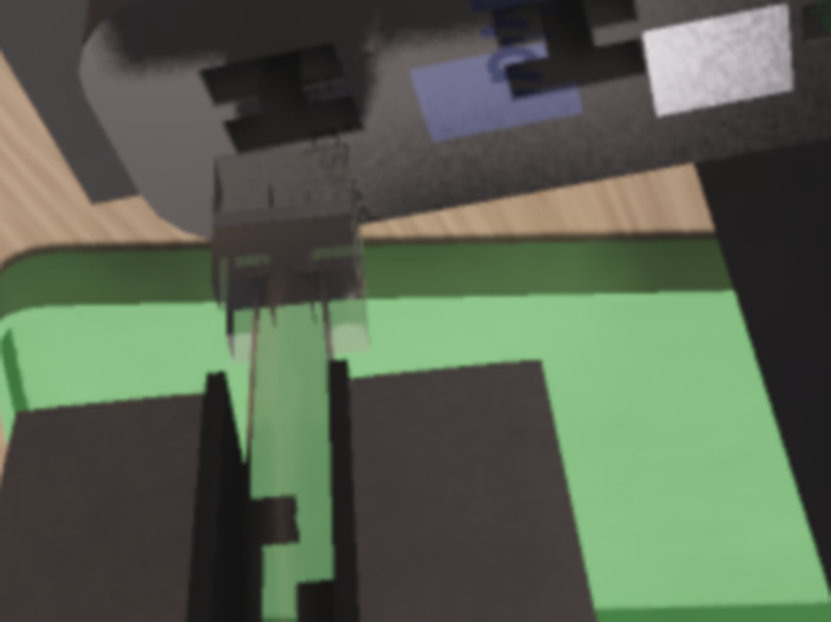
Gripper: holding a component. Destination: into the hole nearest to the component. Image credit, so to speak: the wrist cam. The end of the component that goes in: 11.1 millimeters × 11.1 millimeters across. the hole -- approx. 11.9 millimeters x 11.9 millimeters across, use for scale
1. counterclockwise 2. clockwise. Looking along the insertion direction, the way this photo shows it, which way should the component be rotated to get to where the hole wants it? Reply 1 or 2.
1

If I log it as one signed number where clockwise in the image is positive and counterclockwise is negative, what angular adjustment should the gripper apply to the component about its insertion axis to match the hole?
-8°

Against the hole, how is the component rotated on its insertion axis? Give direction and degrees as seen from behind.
Clockwise 8°

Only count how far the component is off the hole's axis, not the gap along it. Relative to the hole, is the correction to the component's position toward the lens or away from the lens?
Toward the lens

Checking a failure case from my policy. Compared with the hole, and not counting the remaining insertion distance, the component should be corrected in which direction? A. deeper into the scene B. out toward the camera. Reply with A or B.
B

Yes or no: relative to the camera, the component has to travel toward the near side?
Yes

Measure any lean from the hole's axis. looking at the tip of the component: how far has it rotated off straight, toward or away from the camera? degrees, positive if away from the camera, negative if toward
+2°

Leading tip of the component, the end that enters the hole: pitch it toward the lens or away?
Toward the lens

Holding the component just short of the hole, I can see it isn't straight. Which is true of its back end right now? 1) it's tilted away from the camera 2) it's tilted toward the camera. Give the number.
2
